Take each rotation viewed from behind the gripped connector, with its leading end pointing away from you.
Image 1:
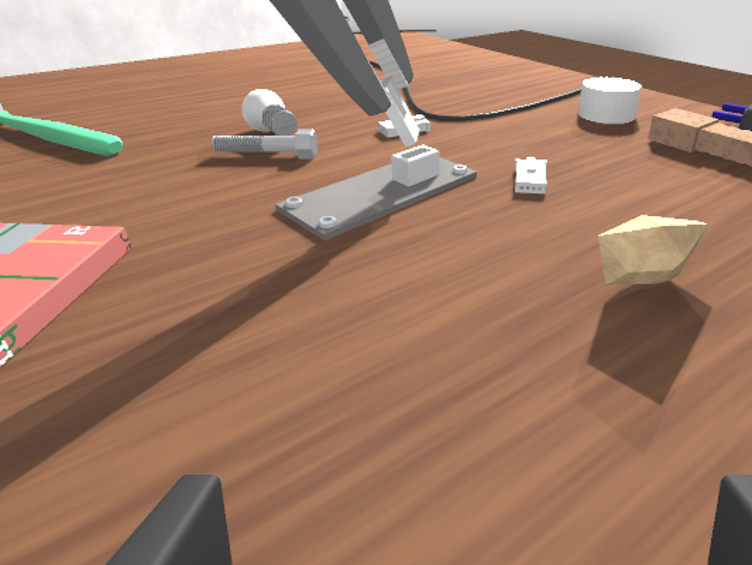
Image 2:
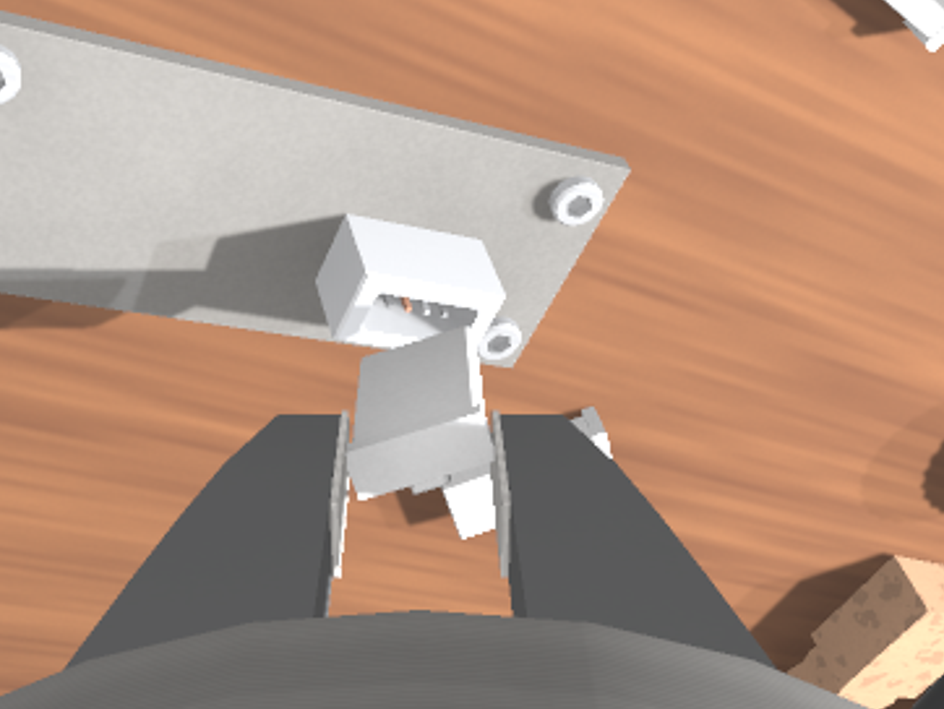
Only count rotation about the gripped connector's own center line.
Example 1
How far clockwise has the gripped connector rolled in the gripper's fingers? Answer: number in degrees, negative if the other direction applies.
-18.3
